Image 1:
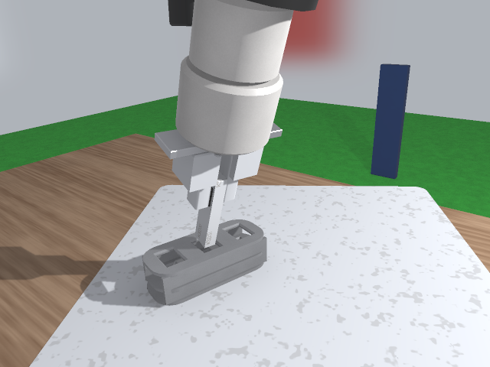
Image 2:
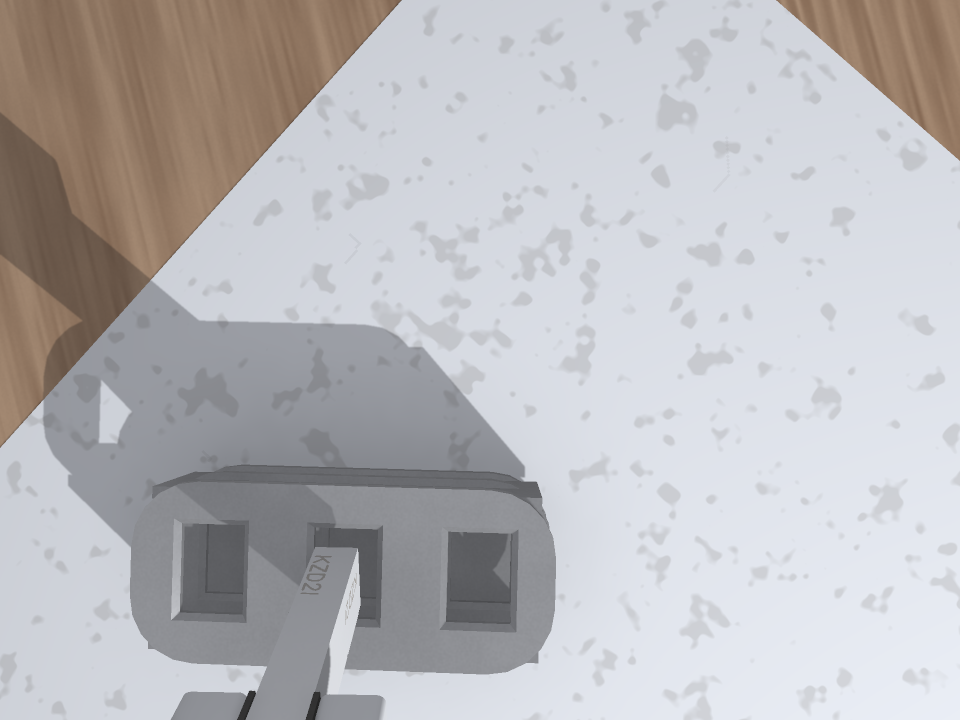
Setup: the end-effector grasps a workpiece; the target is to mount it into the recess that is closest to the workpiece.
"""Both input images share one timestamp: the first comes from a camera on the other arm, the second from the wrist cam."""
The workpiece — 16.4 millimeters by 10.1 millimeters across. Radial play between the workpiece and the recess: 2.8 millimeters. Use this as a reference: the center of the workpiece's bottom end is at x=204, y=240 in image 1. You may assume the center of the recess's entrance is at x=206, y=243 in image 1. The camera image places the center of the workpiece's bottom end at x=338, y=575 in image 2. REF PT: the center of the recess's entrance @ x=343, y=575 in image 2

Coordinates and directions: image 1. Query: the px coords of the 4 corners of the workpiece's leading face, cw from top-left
x=195, y=235, x=205, y=232, x=214, y=244, x=204, y=248

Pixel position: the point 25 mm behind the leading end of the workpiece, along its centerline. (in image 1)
x=208, y=218

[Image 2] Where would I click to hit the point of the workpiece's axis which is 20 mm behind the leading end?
x=319, y=634

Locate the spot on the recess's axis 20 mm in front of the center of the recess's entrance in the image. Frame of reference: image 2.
x=322, y=603

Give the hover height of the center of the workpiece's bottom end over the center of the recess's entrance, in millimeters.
3 mm

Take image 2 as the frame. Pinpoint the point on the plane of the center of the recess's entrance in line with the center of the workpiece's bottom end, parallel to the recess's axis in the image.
x=341, y=572

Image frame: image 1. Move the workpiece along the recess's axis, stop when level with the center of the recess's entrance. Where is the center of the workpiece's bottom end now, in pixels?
x=205, y=243

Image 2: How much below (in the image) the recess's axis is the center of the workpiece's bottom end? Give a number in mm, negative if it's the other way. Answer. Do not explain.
-1

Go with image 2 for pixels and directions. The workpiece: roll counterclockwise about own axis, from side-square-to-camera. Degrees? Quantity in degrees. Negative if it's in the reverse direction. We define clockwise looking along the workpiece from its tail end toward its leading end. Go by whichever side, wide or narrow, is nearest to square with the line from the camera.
+18

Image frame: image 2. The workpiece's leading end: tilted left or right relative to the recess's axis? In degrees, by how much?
Left, 1°

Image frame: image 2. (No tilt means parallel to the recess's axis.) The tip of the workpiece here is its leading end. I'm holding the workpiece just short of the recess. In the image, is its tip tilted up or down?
Up

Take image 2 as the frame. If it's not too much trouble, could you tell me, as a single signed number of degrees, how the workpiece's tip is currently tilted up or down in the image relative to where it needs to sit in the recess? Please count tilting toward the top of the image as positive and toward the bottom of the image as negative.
+19°

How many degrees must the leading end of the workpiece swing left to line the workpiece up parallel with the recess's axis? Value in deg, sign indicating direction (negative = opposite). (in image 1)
-10

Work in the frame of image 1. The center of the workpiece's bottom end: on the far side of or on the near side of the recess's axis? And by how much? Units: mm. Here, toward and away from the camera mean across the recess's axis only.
0 mm
